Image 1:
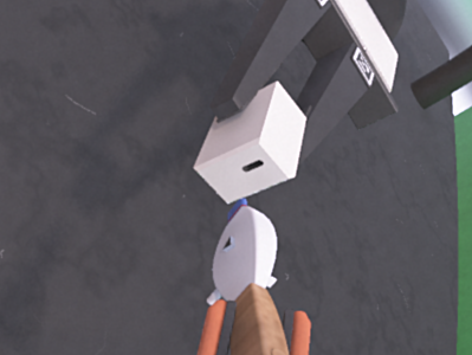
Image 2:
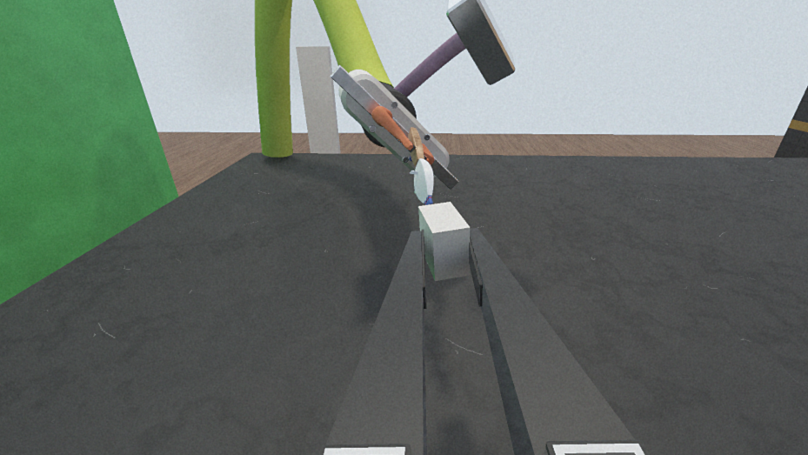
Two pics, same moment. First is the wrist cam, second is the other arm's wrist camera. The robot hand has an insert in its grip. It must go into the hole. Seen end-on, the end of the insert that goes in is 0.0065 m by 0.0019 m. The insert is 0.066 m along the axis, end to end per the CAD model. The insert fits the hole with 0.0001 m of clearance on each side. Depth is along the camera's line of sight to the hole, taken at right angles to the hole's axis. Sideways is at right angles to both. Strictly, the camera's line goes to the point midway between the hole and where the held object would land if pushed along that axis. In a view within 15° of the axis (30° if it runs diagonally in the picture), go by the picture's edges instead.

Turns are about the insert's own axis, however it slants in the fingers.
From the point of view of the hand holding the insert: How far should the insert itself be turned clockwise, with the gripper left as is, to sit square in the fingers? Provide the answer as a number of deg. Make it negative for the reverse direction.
-29

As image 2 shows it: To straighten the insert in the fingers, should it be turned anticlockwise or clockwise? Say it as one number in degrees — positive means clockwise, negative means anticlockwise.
29
